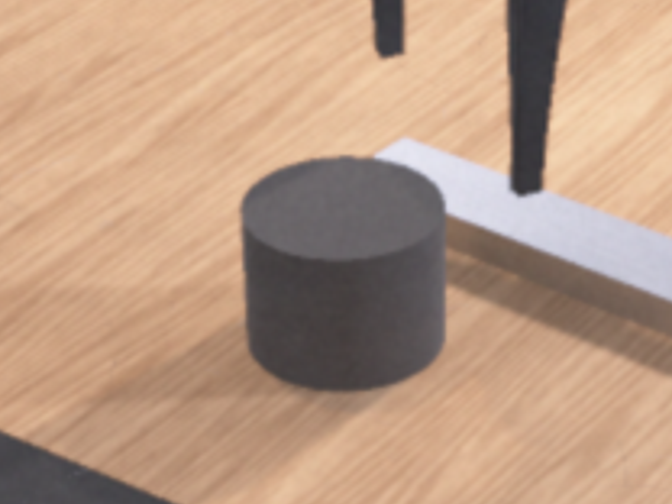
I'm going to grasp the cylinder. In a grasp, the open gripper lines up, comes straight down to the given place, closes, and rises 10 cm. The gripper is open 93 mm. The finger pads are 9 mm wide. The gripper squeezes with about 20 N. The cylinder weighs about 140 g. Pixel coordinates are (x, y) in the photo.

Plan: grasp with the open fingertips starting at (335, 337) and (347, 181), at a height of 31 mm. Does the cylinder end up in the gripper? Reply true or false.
true
